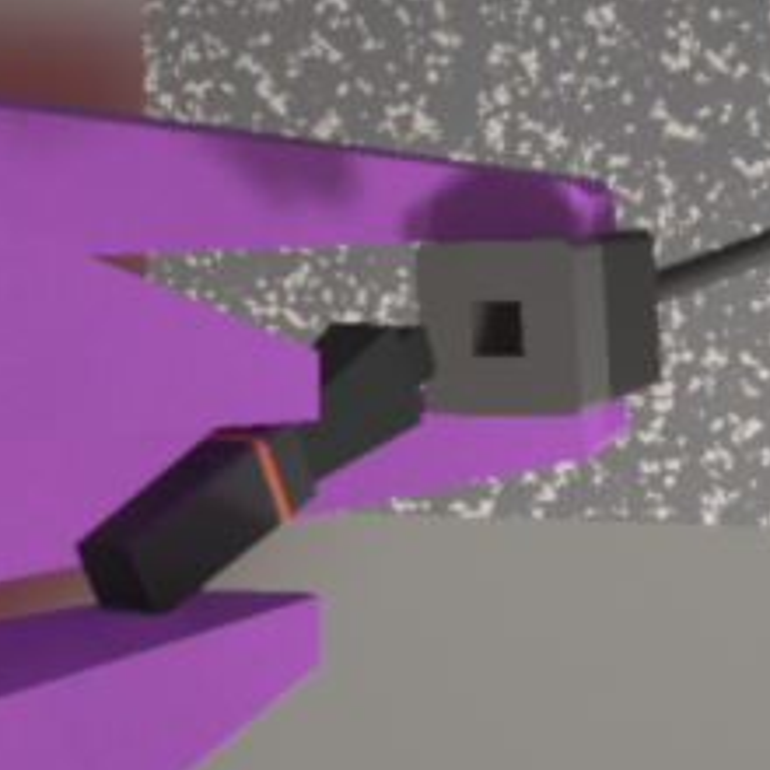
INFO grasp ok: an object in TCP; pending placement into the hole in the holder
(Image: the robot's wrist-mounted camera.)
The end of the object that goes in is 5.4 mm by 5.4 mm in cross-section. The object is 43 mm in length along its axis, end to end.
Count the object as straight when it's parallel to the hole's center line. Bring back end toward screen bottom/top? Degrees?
Toward screen top, 18°
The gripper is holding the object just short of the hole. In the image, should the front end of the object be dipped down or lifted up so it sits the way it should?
down
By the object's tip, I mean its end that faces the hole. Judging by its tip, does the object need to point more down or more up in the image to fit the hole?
down
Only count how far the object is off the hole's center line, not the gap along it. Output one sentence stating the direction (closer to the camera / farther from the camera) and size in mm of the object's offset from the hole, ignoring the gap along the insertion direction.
The object is 4 mm farther from the camera.
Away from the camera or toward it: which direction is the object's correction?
Toward the camera.
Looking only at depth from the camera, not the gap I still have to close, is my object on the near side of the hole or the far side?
It's on the far side.
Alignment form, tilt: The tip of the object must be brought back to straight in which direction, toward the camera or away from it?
The tip must be brought back 10° away from the camera.
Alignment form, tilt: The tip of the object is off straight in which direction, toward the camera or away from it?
The tip is off straight by 10° toward the camera.
